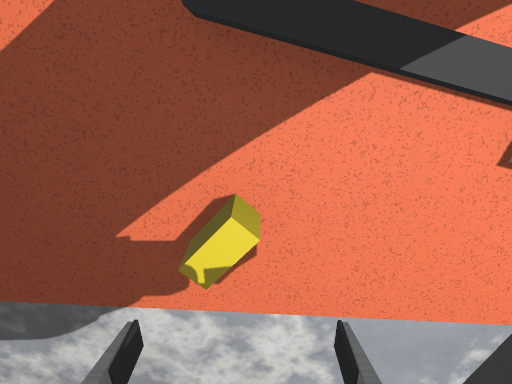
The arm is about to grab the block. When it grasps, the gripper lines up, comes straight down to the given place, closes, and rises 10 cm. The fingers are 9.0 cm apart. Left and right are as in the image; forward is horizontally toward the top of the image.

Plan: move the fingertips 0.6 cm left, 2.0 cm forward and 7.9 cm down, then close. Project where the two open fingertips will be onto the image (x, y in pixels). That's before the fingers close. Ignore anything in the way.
(173, 215) and (300, 215)

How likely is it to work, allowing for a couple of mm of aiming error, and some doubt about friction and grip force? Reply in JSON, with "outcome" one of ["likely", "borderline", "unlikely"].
{"outcome": "borderline"}

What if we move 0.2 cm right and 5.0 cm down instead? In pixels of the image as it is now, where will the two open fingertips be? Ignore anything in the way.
(176, 265) and (318, 265)

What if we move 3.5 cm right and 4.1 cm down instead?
(225, 275) and (375, 275)

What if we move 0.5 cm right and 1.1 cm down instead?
(160, 313) and (340, 314)

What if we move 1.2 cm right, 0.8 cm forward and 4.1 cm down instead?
(187, 262) and (339, 262)
